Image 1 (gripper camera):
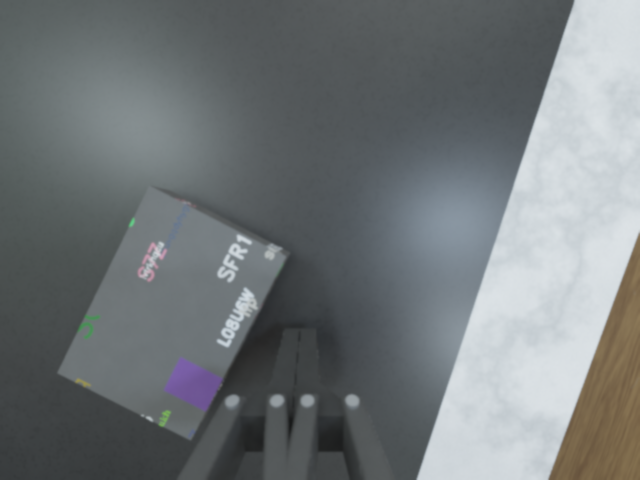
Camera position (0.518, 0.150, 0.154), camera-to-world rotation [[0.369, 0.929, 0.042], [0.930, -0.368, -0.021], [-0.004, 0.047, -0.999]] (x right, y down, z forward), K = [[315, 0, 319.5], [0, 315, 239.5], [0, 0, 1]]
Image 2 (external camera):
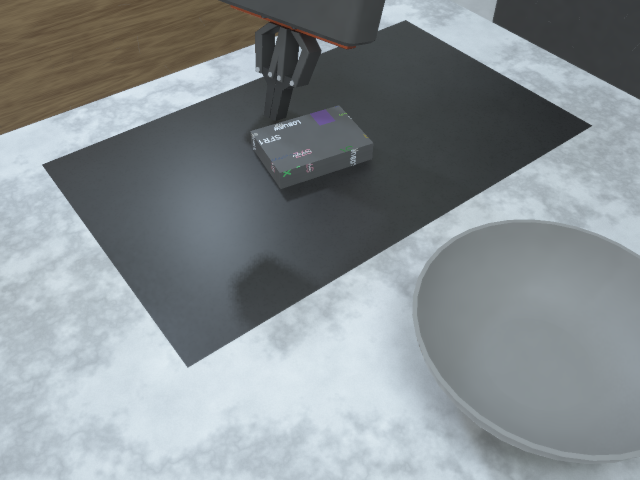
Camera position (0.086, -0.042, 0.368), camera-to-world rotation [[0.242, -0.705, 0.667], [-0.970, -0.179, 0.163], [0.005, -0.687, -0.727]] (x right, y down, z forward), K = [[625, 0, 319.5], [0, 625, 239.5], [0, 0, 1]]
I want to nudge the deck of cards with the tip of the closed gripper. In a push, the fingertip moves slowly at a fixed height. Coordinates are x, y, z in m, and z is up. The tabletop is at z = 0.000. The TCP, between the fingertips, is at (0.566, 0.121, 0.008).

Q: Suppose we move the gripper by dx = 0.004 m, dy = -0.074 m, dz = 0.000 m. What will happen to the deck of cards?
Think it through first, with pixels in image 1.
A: The push goes from (300, 343) to (160, 406).
In image 1, it goes mostly left.
The center of mass is at (180, 309).
The push's line passes below the center of mass.
Pushing left, below the center of mass, turns it clockwise.
Answer: It slides, and turns clockwise by about 25° (seen from above).
